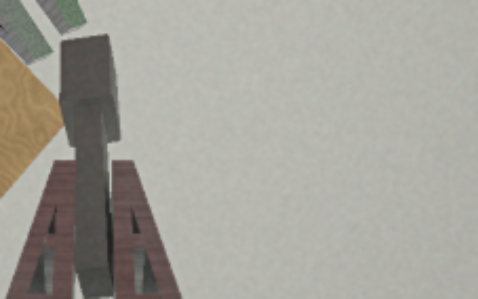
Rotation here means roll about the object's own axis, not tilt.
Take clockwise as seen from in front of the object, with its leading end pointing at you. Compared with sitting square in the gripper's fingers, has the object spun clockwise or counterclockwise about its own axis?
clockwise
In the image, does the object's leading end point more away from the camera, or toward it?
away
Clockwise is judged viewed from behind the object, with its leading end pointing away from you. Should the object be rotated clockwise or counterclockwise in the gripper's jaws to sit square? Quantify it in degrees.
clockwise, 9.1 degrees
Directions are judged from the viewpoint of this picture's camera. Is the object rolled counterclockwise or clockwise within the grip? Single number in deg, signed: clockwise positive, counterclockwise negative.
-9.1
